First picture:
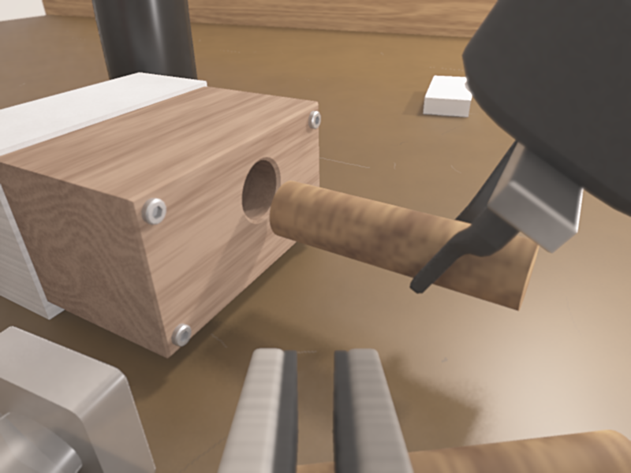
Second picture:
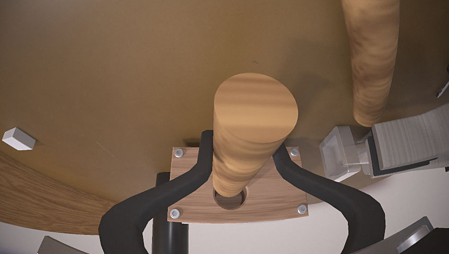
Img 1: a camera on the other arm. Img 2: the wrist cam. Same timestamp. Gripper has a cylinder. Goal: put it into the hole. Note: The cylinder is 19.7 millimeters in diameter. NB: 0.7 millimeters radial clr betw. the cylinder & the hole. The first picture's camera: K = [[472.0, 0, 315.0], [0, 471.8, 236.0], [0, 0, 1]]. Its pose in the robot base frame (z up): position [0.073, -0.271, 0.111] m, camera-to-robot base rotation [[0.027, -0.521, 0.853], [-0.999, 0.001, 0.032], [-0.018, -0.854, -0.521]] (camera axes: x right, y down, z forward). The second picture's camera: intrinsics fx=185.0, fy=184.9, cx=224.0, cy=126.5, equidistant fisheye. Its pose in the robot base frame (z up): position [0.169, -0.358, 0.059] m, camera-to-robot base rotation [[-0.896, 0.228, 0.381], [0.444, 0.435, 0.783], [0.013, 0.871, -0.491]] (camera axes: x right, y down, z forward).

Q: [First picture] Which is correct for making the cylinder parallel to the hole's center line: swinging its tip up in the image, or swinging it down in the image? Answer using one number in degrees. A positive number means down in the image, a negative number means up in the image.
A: 1
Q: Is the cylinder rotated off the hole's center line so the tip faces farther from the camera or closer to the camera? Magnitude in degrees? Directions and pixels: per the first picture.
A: farther, 2°
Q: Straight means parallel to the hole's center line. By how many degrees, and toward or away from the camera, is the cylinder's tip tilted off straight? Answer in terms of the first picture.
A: 2 degrees, away from the camera.
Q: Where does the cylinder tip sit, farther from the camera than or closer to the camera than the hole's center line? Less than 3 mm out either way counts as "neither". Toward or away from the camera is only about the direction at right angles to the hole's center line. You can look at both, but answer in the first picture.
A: farther
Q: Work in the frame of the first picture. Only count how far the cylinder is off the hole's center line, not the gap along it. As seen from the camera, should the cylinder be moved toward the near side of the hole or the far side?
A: near
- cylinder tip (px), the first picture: (286, 208)
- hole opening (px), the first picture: (262, 190)
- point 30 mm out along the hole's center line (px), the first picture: (340, 209)
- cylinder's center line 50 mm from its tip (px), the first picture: (424, 247)
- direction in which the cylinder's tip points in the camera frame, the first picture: [-0.85, -0.26, 0.45]
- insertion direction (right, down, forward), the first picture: [-0.87, -0.24, 0.42]
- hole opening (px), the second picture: (230, 192)
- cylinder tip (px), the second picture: (228, 181)
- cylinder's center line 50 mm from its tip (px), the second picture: (240, 151)
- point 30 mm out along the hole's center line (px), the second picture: (234, 183)
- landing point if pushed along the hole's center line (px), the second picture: (228, 184)
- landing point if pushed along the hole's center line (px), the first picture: (266, 203)
